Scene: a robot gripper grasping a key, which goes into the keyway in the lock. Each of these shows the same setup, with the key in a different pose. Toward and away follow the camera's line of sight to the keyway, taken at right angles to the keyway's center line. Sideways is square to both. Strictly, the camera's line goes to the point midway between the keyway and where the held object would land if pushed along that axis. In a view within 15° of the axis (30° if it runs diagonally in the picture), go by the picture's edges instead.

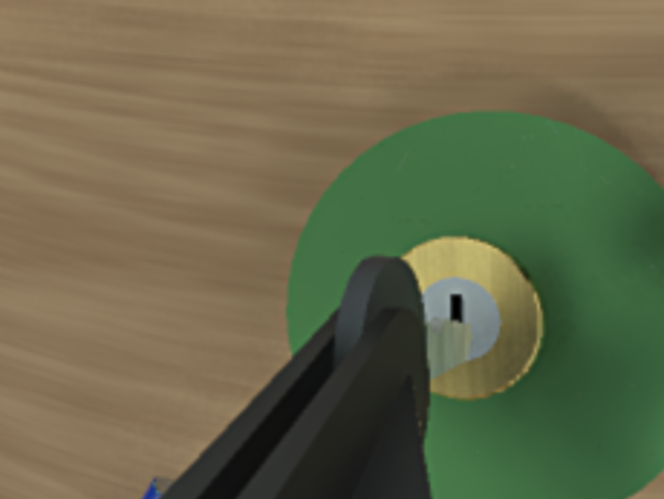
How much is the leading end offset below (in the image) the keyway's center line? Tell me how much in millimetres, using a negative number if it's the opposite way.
2
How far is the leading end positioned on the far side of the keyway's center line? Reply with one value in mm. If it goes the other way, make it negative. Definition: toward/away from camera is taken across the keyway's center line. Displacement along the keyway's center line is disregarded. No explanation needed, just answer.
-3
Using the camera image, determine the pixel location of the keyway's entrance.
(457, 319)
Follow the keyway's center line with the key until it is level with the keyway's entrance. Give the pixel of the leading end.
(480, 324)

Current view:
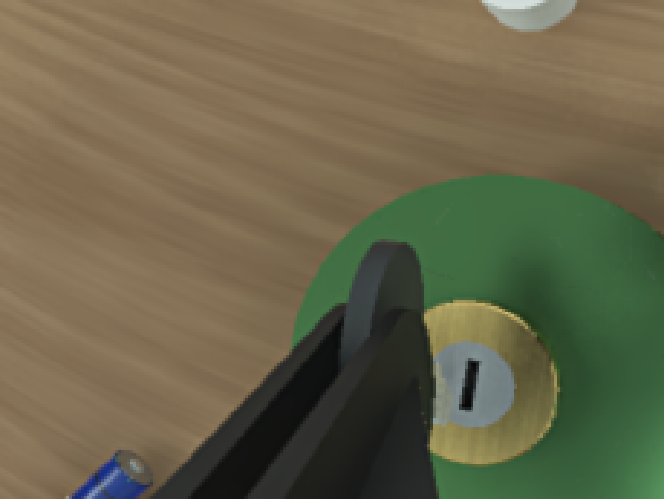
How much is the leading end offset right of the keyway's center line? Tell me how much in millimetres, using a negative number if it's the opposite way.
-2
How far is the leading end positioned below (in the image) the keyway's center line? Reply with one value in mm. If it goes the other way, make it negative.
1
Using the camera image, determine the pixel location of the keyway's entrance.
(469, 385)
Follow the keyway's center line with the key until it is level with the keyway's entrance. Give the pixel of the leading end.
(459, 392)

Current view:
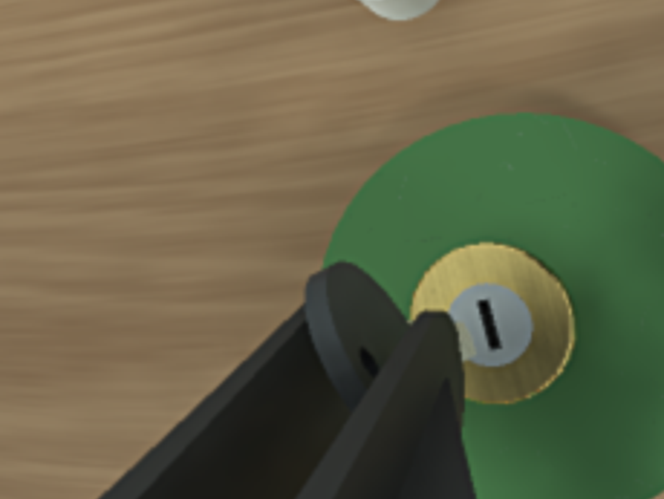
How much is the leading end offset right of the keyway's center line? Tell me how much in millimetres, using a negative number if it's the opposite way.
-2
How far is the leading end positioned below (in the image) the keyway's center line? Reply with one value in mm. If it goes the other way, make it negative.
0
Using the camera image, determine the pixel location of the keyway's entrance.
(489, 324)
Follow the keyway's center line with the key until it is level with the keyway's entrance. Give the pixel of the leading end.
(480, 324)

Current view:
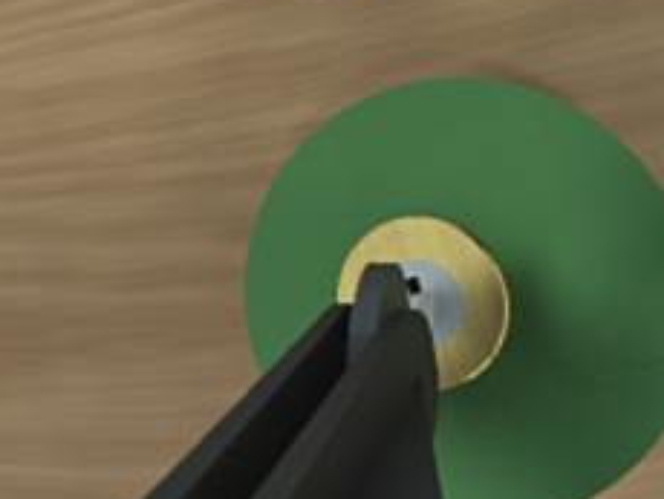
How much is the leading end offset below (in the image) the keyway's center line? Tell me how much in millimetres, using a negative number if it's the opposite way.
-1
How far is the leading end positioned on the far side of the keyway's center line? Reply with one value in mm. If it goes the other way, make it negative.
-2
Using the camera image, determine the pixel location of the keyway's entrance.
(419, 304)
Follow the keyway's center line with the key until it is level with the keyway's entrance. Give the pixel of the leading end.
(429, 298)

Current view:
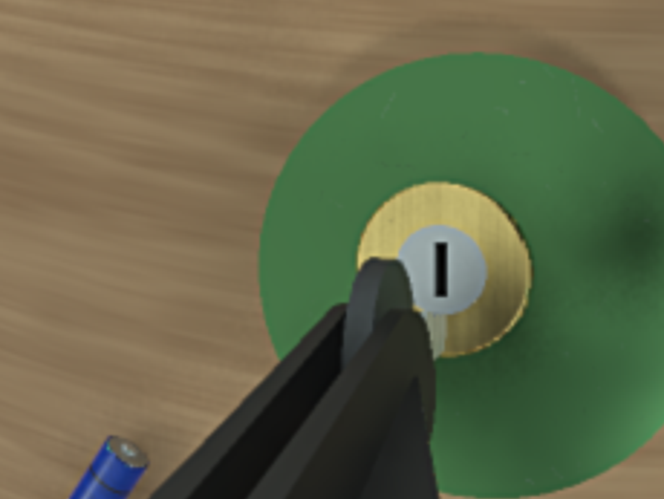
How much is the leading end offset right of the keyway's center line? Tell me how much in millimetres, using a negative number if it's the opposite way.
0
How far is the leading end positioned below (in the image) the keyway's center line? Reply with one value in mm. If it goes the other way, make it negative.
8
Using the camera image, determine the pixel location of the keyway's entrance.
(440, 269)
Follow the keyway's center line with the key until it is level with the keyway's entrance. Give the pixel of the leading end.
(442, 319)

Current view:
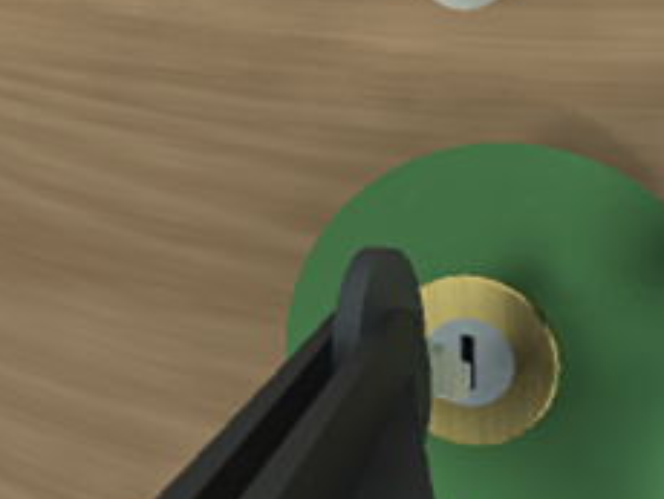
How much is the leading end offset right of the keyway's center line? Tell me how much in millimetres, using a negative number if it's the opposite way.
0
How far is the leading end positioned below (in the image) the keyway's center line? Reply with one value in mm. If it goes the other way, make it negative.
1
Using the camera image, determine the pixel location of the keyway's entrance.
(467, 362)
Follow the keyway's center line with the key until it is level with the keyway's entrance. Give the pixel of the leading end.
(469, 370)

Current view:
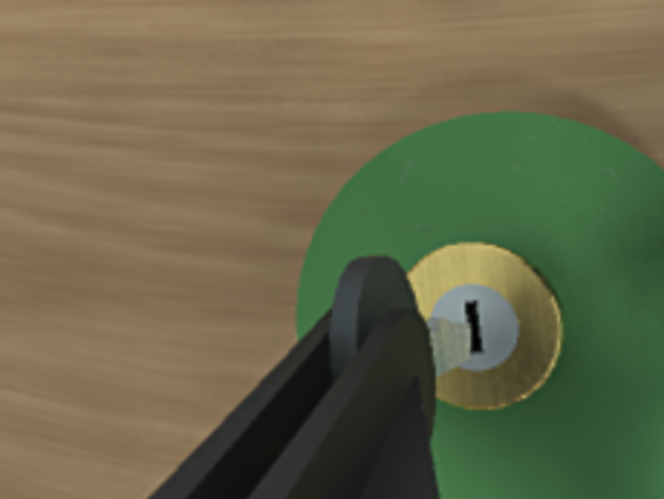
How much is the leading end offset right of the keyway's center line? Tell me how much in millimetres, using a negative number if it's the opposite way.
0
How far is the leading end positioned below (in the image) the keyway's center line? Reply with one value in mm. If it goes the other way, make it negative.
0
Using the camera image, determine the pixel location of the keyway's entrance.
(473, 327)
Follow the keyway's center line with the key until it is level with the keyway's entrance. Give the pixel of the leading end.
(473, 327)

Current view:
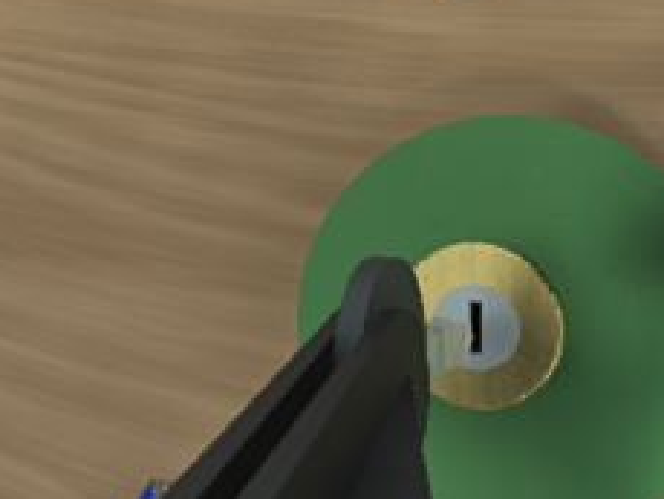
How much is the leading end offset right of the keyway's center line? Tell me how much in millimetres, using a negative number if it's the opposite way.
0
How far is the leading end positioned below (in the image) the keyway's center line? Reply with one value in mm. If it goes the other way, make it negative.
0
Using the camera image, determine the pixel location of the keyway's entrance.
(475, 327)
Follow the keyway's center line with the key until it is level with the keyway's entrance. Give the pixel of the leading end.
(475, 327)
